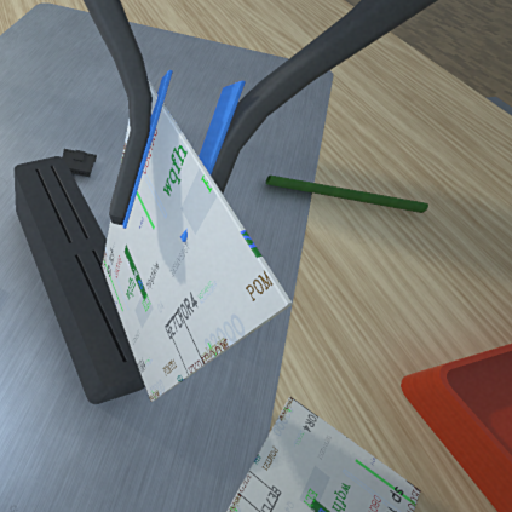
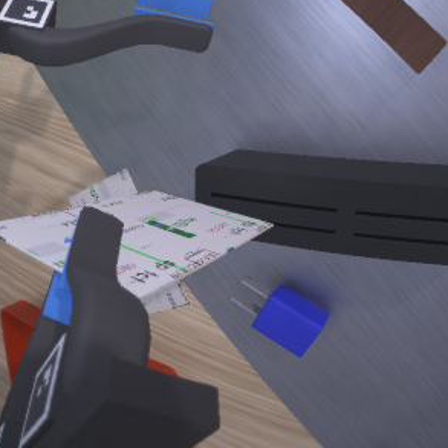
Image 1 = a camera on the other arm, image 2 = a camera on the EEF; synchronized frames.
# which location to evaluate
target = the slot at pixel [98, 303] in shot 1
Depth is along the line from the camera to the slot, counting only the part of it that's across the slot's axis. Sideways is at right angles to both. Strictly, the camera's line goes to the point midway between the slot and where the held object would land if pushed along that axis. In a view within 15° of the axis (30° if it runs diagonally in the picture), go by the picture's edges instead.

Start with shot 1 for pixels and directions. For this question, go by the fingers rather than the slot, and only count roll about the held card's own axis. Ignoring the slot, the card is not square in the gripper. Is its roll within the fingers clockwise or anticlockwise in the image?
Anticlockwise

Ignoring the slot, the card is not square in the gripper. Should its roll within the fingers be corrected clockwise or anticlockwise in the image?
Clockwise

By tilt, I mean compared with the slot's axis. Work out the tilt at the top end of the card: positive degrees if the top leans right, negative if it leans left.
-3.3°

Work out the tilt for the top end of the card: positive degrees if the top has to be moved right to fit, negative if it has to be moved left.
+3.3°

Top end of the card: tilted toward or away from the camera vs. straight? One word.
toward

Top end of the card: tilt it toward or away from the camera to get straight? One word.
away

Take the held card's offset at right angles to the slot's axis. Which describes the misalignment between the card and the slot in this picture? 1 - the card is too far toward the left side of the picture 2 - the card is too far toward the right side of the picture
2

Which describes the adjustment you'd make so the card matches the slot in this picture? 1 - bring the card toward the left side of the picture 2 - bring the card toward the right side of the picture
1

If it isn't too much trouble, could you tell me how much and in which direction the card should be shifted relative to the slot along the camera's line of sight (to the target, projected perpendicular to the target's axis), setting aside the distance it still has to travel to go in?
13.1 mm away from the camera

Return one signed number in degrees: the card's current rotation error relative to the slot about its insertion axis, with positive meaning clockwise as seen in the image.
5.7
